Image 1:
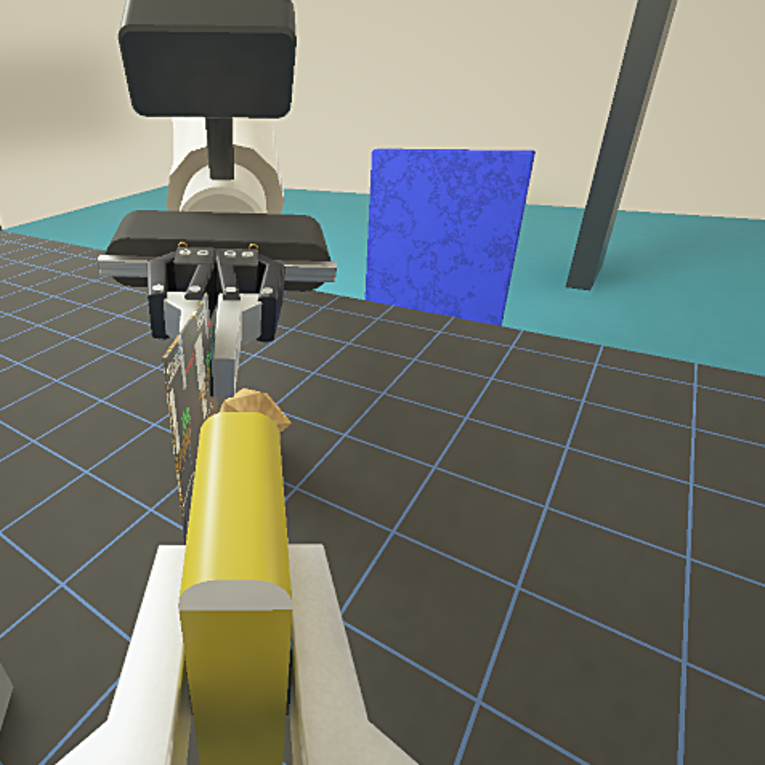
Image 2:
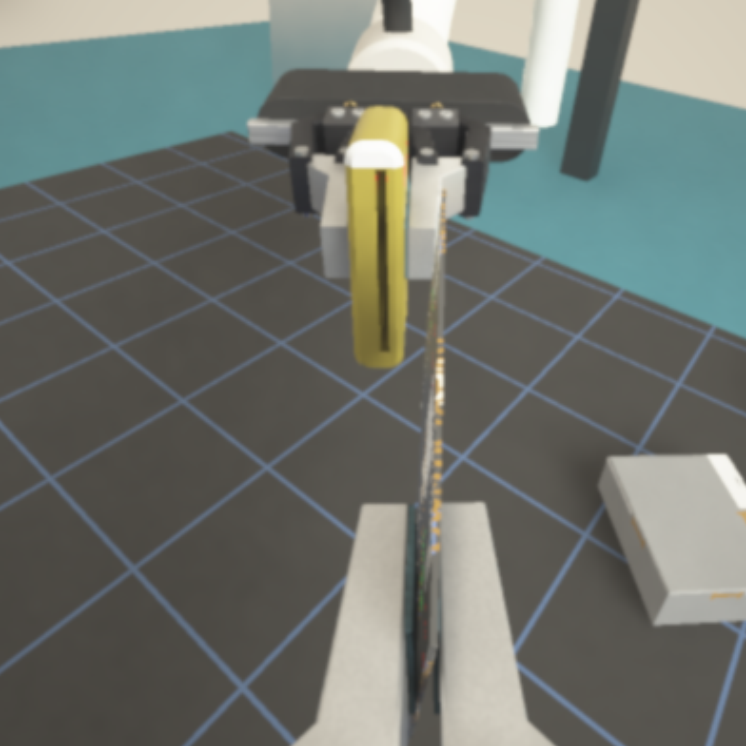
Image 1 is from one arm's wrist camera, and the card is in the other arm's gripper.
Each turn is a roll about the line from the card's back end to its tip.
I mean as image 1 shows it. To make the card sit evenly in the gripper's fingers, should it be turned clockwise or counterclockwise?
clockwise

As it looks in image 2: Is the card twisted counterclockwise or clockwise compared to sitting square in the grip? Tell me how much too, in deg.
5° clockwise

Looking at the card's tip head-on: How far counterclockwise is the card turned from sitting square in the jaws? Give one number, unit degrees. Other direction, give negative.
+5
